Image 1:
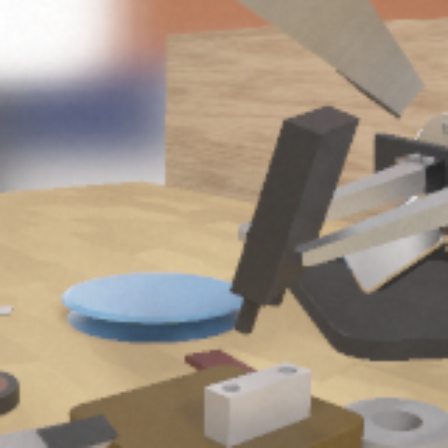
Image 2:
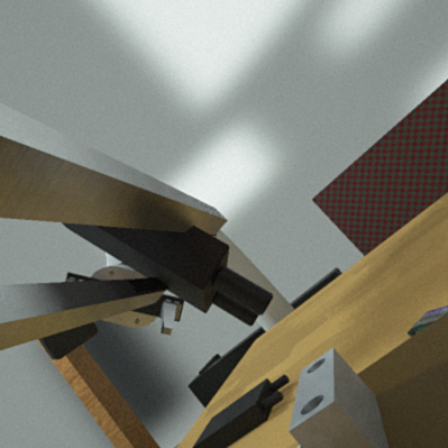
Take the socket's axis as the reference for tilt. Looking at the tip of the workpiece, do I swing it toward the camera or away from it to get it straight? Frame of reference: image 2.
Away

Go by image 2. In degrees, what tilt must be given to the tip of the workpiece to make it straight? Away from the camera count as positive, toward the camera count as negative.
+2°

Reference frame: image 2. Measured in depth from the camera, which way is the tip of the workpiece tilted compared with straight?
Toward the camera

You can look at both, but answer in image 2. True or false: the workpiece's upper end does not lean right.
true

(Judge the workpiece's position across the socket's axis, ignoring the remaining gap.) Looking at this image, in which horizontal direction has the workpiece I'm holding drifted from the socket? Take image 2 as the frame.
To the right.

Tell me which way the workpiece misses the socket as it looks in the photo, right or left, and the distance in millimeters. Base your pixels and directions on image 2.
Right, 1.5 millimeters
